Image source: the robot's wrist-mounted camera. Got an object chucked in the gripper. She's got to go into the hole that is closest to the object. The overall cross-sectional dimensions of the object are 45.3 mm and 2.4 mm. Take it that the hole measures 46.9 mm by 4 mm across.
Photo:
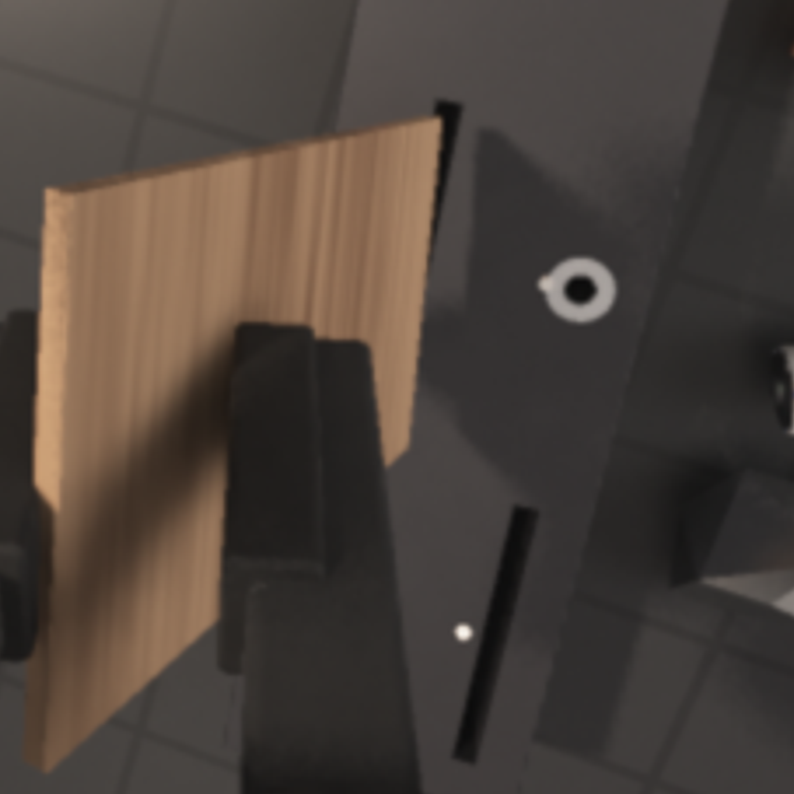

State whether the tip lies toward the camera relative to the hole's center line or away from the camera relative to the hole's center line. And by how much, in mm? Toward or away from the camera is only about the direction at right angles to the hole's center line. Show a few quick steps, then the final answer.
Tip at [416, 285], hole at [418, 256]
Gap along the axis ≈ 14.4 mm
Pushed straight in, it lands at [419, 253]
Its miss has a component of 3.1 px toward the camera
Scale that way ≈ 6.54 px/mm
Offset = 3.1 / 6.54 = 0.5 mm
Answer: 0.5 mm toward
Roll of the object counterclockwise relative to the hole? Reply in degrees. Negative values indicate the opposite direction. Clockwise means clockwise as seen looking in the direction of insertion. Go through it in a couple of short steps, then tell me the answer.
Across its tip, its midline runs from [400, 444] to [433, 116]
Matched to the hole, that would run from [383, 439] to [450, 120]
So it's rolled about 6° counterclockwise
Answer: 6
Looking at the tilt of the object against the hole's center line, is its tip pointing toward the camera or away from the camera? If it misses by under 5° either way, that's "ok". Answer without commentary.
ok
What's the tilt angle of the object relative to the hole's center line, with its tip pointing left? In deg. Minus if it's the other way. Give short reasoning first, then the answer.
Tip at [416, 285]
50 mm back along its center line: [227, 390]
If it were straight, that would be at [398, 461]
The difference has a component of 178.6 px left
At about 10.86 px/mm, that's 178.6 / 10.86 = 16.4 mm
Its back end leans asin(16.4 / 50) = 19° that way, so its tip points right
Answer: -19
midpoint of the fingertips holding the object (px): [160, 367]
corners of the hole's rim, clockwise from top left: [436, 98], [464, 103], [401, 404], [375, 398]
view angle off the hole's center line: 17°
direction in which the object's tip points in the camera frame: [0.50, -0.11, 0.86]
